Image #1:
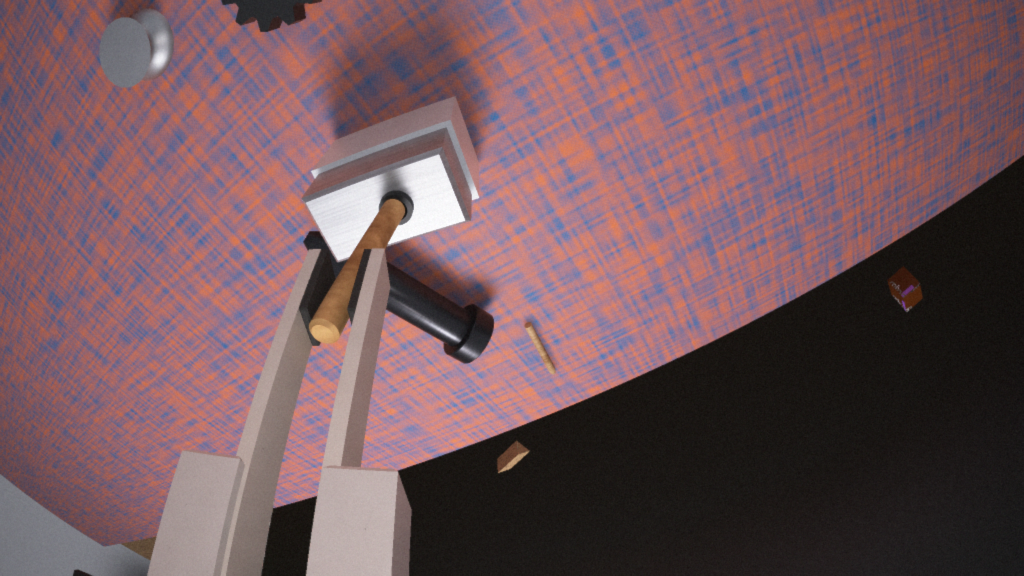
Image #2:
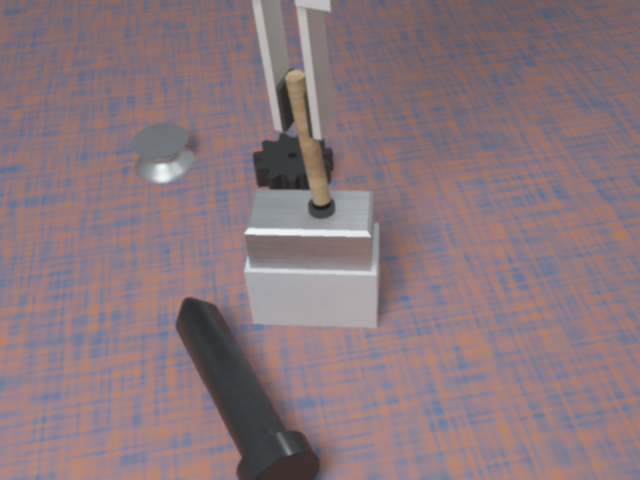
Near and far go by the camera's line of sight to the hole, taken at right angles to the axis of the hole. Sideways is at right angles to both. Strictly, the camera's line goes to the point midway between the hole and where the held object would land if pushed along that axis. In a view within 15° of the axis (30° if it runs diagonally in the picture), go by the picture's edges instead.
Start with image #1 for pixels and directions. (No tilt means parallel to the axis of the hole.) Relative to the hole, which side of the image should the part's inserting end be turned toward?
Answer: Left

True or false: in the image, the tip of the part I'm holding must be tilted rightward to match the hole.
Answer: False

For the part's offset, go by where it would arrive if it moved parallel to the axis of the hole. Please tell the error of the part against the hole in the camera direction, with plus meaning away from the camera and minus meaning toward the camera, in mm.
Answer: -1.2 mm

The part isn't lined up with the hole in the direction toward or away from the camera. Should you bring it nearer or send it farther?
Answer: Farther
